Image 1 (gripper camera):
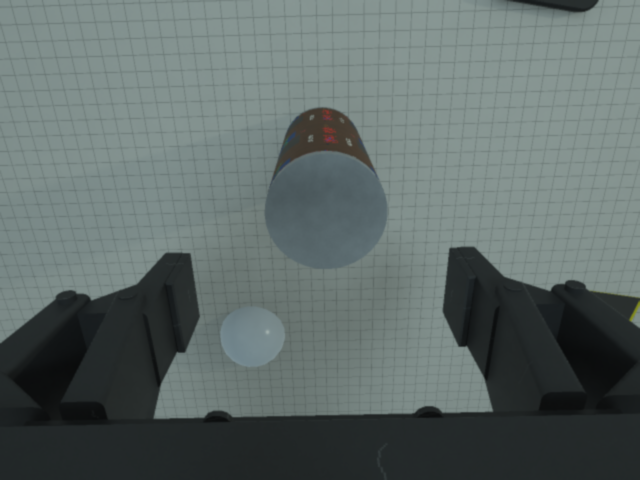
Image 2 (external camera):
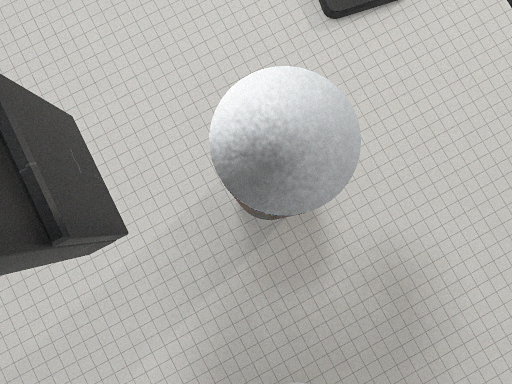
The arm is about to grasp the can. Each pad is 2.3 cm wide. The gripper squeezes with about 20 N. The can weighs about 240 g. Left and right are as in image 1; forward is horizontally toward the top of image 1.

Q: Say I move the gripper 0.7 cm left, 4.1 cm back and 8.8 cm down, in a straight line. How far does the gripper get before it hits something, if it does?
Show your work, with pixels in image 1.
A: Path of the gripper's tip: (320, 282) to (305, 269)
Height above the table: 19.1 cm to 10.4 cm
Nothing is in the way.
Answer: All the way
